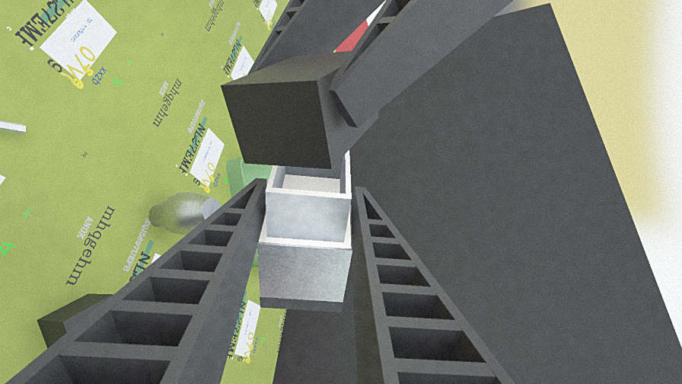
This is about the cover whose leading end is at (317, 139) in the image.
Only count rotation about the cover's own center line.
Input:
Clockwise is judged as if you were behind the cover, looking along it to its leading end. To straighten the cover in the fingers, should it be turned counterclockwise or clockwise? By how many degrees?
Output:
23 degrees clockwise

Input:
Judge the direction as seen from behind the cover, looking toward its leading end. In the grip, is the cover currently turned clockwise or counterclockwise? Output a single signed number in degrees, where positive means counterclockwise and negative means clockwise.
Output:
23

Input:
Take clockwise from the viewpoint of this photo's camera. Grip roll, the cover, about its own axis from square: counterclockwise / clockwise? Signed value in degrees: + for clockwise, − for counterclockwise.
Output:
-23
